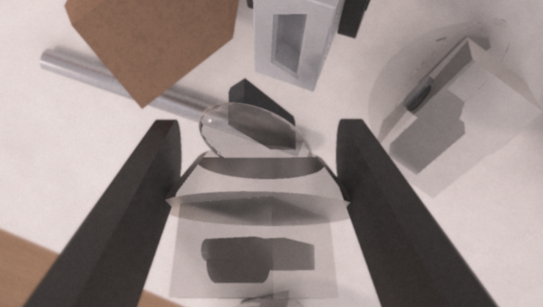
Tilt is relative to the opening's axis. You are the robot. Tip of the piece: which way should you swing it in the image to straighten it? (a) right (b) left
a

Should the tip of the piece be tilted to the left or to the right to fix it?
The tip should be tilted to the right.

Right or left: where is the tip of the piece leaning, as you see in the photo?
left

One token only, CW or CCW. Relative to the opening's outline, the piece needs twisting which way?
CW

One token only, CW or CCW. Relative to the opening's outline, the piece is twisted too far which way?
CCW

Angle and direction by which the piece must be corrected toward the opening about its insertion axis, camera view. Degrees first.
25° clockwise

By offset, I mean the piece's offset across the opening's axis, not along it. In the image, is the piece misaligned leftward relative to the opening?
Yes

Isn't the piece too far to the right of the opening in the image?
No

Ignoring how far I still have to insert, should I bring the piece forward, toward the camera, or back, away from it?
I should bring it forward.

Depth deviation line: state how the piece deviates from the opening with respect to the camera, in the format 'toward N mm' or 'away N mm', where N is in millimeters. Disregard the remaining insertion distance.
away 8.1 mm

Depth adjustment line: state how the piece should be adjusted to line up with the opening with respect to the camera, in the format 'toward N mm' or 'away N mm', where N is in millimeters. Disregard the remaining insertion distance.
toward 8.1 mm

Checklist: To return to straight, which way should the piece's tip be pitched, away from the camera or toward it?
The tip should be pitched 2° toward the camera.
